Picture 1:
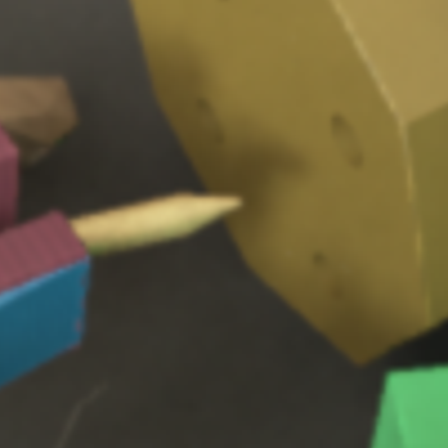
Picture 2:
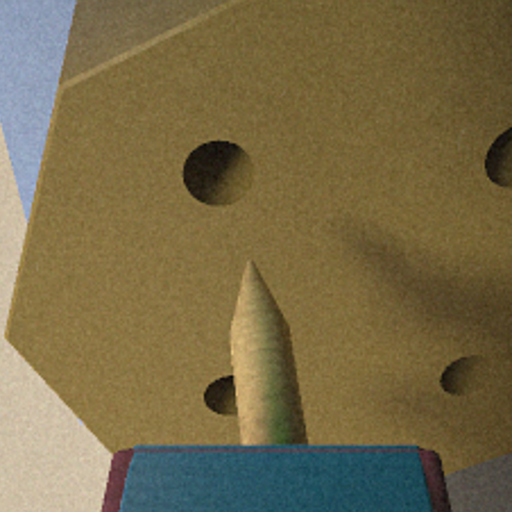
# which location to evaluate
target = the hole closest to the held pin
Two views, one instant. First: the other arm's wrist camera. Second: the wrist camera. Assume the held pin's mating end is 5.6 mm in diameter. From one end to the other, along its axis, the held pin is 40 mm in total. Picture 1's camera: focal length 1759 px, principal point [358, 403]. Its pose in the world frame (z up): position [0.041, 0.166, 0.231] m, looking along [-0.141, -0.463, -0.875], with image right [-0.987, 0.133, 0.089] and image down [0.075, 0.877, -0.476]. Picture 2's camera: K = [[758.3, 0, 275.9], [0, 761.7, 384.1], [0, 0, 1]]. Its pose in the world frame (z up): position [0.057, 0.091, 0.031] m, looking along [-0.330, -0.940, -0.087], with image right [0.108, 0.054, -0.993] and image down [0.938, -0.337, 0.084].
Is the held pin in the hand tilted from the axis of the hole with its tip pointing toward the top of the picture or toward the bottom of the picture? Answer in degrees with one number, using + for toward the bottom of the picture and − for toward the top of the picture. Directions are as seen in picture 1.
13
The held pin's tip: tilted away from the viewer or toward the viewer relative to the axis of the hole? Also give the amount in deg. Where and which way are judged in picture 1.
8° toward
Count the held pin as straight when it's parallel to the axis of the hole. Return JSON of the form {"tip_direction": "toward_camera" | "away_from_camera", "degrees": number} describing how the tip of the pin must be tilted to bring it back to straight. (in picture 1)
{"tip_direction": "away_from_camera", "degrees": 8}
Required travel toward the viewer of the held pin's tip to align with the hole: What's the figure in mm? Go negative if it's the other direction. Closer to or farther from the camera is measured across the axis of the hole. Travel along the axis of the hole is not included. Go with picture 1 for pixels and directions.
1.6
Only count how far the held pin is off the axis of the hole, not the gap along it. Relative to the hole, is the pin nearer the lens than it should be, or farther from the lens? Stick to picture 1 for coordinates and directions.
Farther
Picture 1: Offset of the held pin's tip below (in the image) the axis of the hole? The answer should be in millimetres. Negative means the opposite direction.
1.0
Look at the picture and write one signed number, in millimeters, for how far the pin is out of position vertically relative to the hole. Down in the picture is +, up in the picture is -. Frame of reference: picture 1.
+1.0 mm
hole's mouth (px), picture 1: [346, 141]
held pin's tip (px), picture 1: [240, 201]
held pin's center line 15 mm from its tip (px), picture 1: [137, 225]
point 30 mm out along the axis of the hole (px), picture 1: [166, 230]
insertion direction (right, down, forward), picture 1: [0.82, -0.46, 0.33]
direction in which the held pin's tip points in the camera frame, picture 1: [0.94, -0.25, 0.23]
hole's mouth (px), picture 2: [218, 174]
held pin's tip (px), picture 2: [250, 263]
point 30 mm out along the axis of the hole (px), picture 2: [241, 345]
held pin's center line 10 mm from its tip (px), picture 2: [261, 347]
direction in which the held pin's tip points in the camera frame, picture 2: [-0.12, -0.85, 0.51]
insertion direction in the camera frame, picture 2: [-0.12, -0.69, 0.71]
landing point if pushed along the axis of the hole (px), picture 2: [235, 173]
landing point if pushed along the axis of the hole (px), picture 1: [345, 149]
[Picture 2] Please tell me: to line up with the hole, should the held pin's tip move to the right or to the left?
left
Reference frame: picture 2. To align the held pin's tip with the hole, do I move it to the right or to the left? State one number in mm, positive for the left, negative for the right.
1.9
